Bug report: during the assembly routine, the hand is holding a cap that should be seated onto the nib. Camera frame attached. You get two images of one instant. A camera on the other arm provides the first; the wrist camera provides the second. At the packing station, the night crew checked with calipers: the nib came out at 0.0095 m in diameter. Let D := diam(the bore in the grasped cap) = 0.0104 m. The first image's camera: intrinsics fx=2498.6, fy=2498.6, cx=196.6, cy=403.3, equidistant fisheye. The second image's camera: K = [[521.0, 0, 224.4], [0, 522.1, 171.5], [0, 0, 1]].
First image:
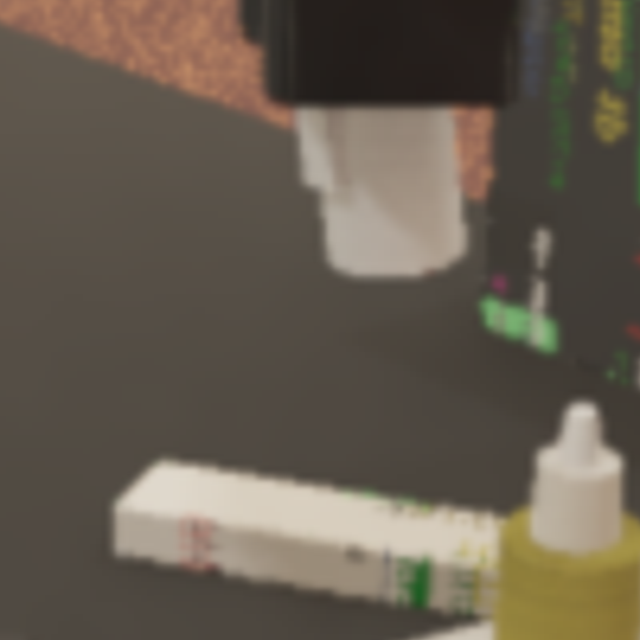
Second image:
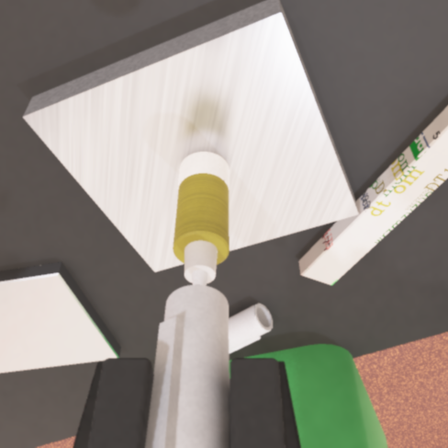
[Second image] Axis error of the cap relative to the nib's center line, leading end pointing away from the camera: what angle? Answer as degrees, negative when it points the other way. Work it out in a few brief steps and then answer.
Leading end at [197, 305]
20 mm back along its center line: [193, 389]
If it were straight, that would be at [193, 396]
The difference has a component of 6.0 px nearer to the camera
At about 2.47 px/mm, that's 6.0 / 2.47 = 2.4 mm
Its back end leans asin(2.4 / 20) = 7° that way, so its leading end points further from the camera
=> 7
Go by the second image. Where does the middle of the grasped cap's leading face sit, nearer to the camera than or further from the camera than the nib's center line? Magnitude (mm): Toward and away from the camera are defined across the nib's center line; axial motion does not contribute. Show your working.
The second image: leading end at [197, 305], nib at [199, 291]
The first image: leading end at [397, 254], nib at [582, 411]
Let g be the gap along the axis, d the offset away from the second image's camera, and s the offset to the right in the second image
s ≈ -0.3 mm
In the second image it looks 2.9 mm out along the axis: 0.82 g + 0.58 d = 2.9
In the first image it looks -19.3 mm across the axis (right is positive): 0.98 d - 0.19 s = -19.3
Solving: g = 17.5 mm, d = -19.8 mm
=> Nearer, 19.8 mm
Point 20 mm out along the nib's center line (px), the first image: [592, 227]
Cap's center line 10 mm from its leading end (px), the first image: [387, 159]
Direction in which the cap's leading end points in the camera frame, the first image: [0.13, 0.91, 0.39]
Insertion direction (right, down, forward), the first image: [0.01, 0.92, 0.39]
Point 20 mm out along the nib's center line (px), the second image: [196, 362]
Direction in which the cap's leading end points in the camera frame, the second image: [-0.01, -0.57, 0.82]
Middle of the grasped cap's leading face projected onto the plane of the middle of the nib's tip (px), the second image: [200, 243]
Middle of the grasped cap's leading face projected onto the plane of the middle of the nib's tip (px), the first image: [393, 415]
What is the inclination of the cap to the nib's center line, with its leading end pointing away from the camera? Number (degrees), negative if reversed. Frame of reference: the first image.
1
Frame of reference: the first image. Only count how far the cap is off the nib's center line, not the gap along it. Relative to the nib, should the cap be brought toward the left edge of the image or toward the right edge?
It should be brought toward the right edge.
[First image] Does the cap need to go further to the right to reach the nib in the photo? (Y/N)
Y
